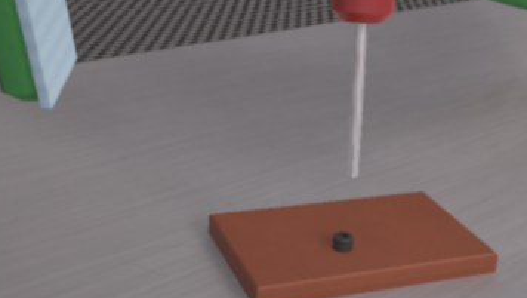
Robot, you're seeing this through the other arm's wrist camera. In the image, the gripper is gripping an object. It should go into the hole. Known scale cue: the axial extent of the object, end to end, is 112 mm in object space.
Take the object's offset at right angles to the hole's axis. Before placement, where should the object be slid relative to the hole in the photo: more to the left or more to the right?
It should be slid more to the left.
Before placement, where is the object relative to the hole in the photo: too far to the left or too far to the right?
It's too far to the right.
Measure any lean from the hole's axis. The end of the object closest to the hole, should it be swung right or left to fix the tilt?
It should be swung left.
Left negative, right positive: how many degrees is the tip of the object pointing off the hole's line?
2°
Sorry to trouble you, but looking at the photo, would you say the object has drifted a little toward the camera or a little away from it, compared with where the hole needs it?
toward
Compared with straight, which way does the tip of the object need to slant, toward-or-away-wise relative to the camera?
Away from the camera
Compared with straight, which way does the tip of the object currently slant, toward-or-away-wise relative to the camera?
Toward the camera
